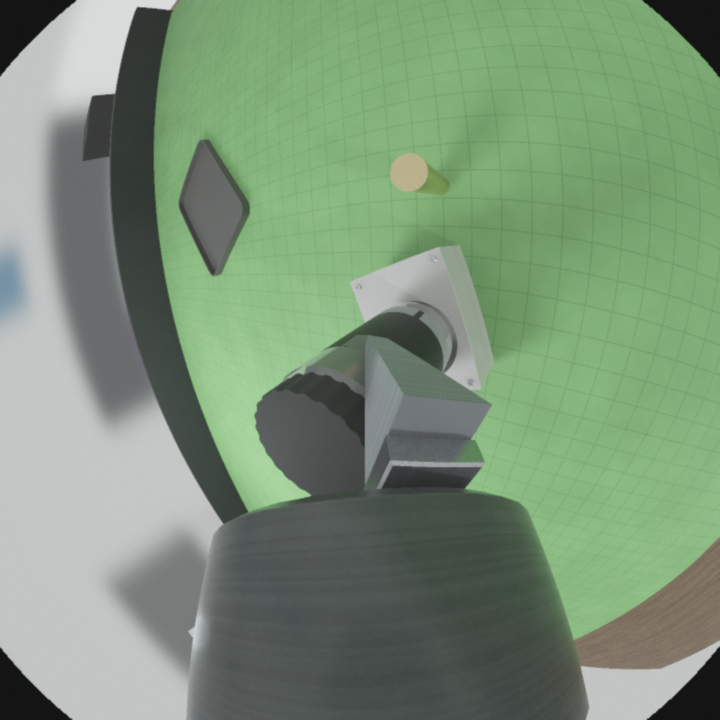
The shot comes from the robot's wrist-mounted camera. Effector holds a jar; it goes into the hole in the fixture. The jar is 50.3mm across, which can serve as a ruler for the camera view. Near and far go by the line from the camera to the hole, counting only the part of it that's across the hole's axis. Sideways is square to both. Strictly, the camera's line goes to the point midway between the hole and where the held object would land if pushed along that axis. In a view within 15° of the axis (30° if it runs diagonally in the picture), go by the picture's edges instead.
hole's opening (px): [418, 341]
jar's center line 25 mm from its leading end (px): [398, 356]
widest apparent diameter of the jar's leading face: 74 px
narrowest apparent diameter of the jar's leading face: 66 px
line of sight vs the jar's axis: 27°
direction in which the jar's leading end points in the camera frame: [0.45, -0.40, 0.80]
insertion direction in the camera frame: [0.57, -0.38, 0.73]
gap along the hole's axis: 4.3 mm
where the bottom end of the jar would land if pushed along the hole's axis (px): [415, 338]
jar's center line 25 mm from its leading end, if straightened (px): [393, 355]
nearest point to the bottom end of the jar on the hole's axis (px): [415, 343]
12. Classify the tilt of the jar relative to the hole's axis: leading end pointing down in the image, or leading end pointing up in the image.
up
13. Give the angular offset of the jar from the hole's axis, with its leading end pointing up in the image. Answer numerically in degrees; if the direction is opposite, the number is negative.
5
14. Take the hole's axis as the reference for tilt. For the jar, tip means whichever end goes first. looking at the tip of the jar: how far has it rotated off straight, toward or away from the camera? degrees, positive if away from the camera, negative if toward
+6°
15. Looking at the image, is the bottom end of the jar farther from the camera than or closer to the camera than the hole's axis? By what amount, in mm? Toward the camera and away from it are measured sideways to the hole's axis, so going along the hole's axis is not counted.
0.2 mm farther
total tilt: 8°
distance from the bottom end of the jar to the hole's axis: 2.5 mm
